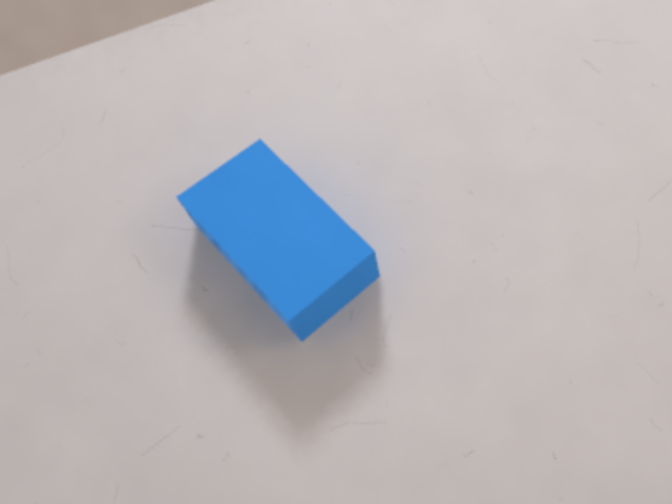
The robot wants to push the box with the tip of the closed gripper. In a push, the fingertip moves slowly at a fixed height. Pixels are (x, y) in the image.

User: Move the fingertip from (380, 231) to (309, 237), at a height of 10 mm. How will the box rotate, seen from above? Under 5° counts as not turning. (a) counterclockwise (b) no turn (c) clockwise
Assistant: c
